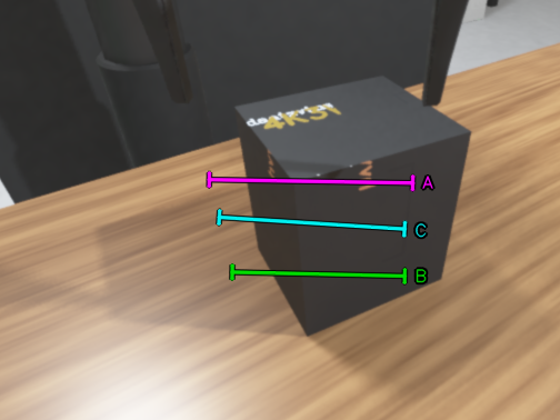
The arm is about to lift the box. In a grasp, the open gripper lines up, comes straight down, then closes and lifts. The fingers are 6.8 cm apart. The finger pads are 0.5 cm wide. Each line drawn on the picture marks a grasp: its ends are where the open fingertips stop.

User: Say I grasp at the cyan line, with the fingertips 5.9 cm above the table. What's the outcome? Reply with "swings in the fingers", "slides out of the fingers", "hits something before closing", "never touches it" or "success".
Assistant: slides out of the fingers
